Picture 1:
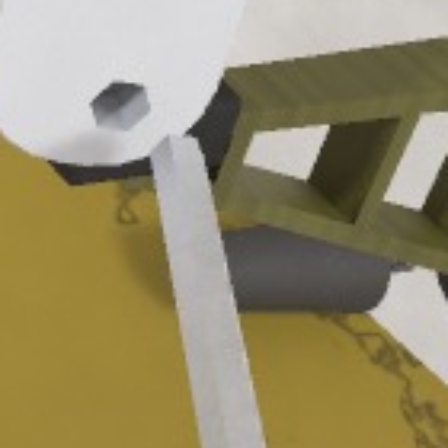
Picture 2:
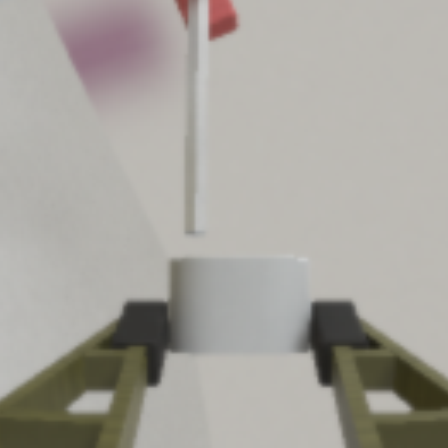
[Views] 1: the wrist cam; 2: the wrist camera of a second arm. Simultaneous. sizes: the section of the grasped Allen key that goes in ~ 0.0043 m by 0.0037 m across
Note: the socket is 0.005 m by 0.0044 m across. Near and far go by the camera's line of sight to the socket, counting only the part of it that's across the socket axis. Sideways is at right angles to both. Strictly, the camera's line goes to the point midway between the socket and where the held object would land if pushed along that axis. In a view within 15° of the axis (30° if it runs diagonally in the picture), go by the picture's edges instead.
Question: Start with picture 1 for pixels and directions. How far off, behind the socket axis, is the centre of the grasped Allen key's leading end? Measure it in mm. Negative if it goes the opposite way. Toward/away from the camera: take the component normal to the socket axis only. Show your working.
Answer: Picture 1: tip at (176, 153), socket at (120, 106)
Picture 2: tip at (195, 234), socket at (203, 258)
Let g be the gap along the axis, d the offset away from picture 1's camera, and s the offset to the right in picture 1
s ≈ 2.6 mm
In picture 1 it looks 4.9 mm out along the axis: 0.59 g + 0.81 d - 0.01 s = 4.9
In picture 2 it looks 4.0 mm out along the axis: 1.0 g + 0.03 d + 0.05 s = 4.0
Solving: g = 3.8 mm, d = 3.3 mm
Final answer: +3.3
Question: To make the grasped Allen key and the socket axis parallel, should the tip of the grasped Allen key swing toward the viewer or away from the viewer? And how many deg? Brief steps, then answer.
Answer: If it were straight, the grasped Allen key would be seen about 38° from end-on
It's seen about 35° from end-on
Its tail end leans 38 - 35 = 3° toward the viewer, so its tip points away from the viewer
Final answer: toward, 3 degrees
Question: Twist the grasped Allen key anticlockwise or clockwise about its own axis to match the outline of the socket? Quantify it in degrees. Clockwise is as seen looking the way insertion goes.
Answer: clockwise, 4 degrees
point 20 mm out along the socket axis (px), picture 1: (181, 266)
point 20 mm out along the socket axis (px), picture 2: (204, 144)
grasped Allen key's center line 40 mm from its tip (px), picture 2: (198, 20)
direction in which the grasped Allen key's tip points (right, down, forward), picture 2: [0.00, 0.95, -0.32]
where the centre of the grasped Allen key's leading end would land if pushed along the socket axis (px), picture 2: (194, 257)
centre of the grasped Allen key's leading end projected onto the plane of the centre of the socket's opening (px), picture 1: (165, 125)
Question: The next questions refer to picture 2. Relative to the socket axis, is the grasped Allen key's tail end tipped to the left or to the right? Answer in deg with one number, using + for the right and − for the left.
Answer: 0
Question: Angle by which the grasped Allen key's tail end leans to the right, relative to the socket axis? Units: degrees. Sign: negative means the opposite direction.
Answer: 0
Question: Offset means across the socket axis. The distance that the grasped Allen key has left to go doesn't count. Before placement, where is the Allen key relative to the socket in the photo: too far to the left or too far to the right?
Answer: It's too far to the left.
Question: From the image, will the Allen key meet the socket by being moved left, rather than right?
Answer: No
